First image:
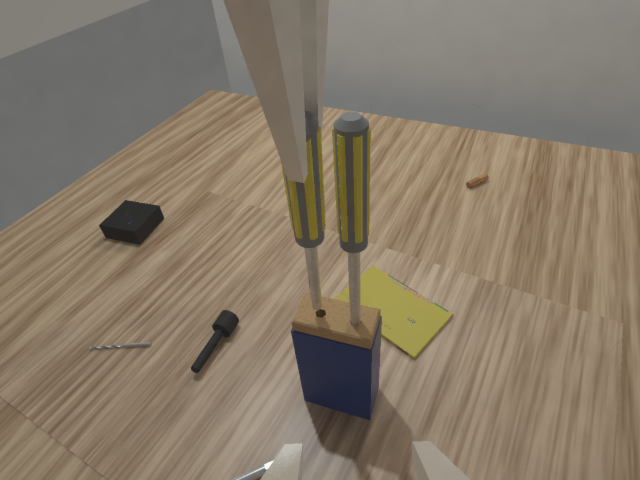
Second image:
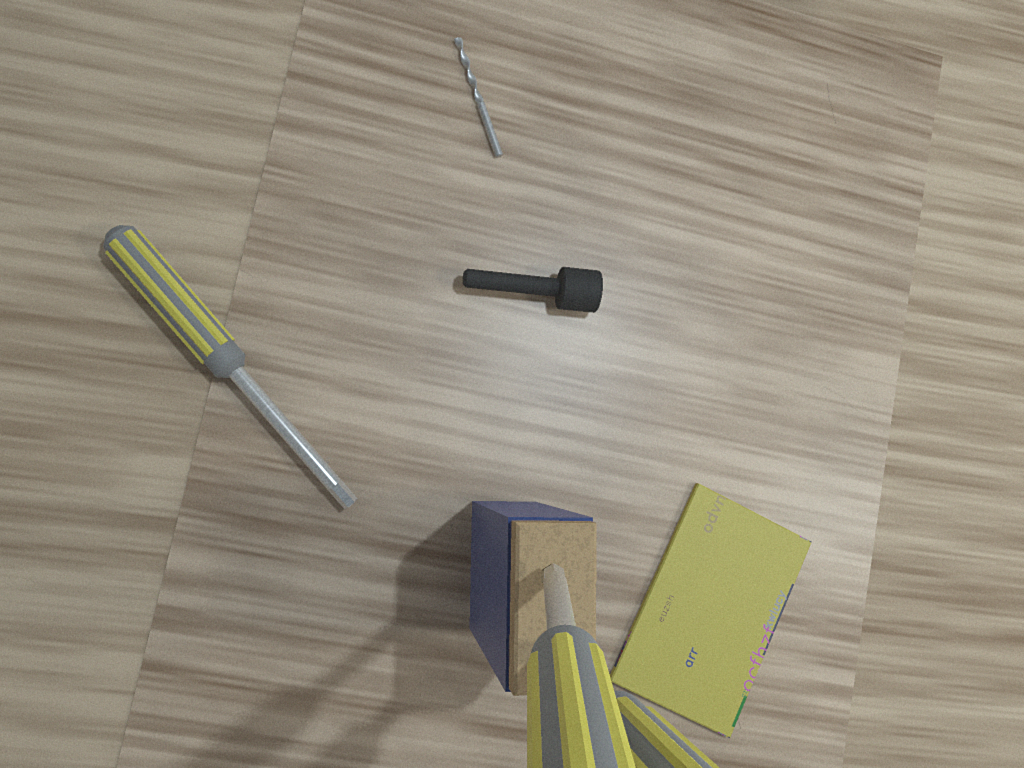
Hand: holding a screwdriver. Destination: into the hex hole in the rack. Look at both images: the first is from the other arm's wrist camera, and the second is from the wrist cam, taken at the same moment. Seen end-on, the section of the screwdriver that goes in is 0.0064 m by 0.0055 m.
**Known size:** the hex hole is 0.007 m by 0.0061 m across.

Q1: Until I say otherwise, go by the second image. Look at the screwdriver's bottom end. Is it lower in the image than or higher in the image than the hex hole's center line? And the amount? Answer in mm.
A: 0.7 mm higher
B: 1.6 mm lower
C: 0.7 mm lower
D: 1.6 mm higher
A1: D
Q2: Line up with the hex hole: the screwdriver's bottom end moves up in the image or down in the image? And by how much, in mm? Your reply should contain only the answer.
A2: Down, 1.6 mm
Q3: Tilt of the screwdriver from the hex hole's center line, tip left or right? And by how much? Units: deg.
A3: Right, 11°
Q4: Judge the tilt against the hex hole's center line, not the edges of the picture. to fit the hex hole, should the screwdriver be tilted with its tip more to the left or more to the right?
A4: left
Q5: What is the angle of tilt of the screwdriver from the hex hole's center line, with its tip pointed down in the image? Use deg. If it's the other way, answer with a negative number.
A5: -5
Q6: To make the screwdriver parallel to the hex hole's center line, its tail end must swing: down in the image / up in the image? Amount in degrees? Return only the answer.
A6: Up, 5°
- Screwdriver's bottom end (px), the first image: (316, 306)
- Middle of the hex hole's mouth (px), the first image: (320, 313)
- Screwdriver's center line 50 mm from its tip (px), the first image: (312, 260)
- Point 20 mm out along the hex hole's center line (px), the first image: (318, 291)
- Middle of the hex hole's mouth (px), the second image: (551, 575)
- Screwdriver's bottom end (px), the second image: (553, 574)
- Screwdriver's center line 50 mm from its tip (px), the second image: (561, 627)
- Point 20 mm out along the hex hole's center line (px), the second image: (567, 586)
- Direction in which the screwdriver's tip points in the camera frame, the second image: [0.02, 0.00, 1.00]
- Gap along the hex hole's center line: 7.6 mm
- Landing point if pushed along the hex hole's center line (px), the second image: (548, 570)
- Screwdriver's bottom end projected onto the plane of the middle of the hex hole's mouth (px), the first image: (317, 314)
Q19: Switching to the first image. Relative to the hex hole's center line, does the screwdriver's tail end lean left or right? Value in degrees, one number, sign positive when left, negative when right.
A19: 0
